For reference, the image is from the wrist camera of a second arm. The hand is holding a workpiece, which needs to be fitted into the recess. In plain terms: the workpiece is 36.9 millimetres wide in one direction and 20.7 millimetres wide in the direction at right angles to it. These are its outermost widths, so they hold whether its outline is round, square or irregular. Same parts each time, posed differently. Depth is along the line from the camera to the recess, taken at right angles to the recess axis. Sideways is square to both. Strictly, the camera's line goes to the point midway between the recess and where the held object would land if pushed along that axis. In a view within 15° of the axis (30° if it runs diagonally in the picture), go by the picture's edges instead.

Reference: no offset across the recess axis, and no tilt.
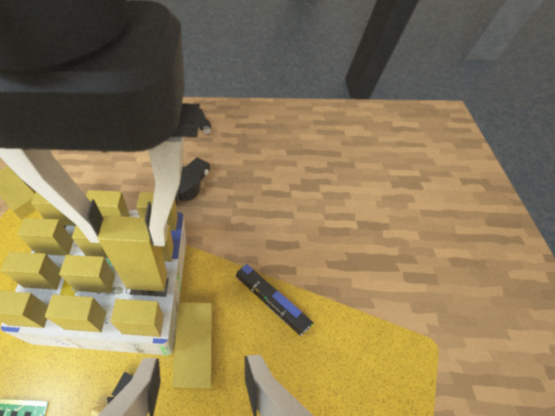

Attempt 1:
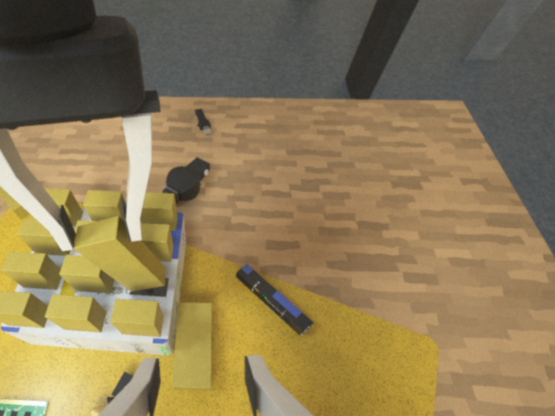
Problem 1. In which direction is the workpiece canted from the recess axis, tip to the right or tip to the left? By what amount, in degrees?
right, 16°
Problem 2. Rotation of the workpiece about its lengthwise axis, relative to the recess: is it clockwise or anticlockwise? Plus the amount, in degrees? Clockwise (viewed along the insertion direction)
anticlockwise, 6°
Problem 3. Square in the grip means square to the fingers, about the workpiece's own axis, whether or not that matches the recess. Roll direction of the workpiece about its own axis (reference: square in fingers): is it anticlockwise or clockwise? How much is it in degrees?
clockwise, 10°
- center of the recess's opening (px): (149, 286)
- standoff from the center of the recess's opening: 8 mm

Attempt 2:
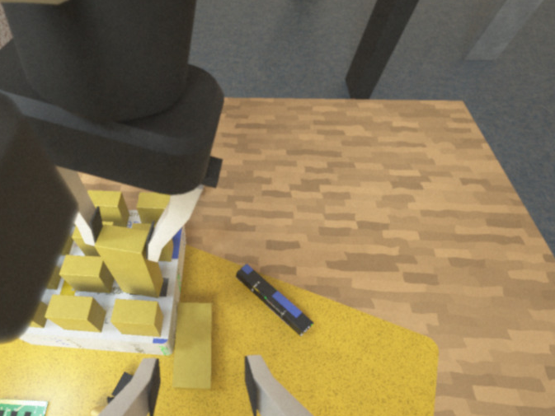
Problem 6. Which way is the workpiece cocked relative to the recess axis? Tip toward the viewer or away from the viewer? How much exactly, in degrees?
0°
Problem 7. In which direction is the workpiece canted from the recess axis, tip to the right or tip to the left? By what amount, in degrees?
0°
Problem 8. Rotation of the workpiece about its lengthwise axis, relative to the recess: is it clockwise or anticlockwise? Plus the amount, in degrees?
clockwise, 7°
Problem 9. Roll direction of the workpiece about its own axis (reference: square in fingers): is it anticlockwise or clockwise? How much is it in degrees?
0°
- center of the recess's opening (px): (149, 286)
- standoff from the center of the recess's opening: 0 mm

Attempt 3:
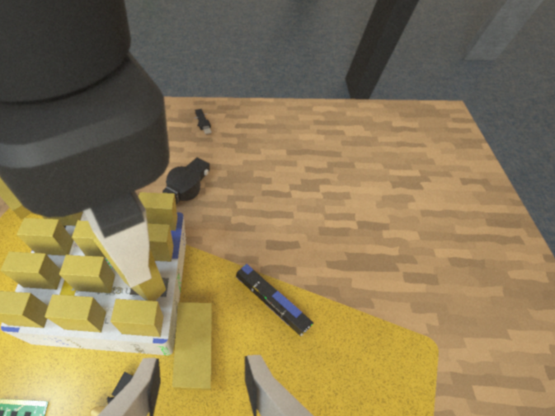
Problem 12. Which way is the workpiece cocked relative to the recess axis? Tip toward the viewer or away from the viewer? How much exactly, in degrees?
away, 4°
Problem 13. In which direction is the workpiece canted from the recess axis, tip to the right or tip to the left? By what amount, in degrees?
right, 2°
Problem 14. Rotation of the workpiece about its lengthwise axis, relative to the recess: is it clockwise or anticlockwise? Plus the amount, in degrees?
clockwise, 35°
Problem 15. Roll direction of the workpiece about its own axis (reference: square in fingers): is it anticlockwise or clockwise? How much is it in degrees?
anticlockwise, 22°
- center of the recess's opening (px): (149, 286)
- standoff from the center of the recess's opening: 11 mm

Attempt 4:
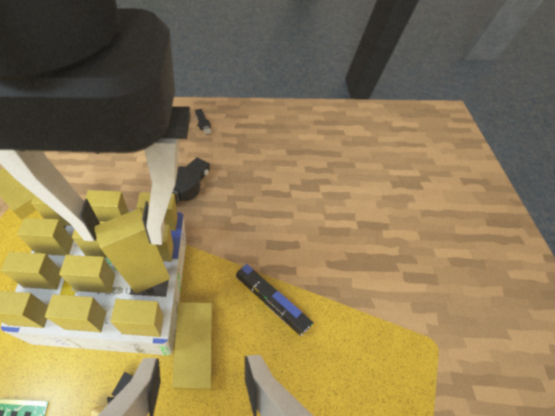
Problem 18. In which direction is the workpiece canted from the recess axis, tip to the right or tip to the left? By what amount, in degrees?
right, 5°
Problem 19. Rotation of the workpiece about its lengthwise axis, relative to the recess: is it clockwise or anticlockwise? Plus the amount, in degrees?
anticlockwise, 28°
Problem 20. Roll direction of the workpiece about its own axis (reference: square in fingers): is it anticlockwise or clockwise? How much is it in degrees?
anticlockwise, 28°
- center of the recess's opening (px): (149, 286)
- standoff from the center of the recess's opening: 9 mm
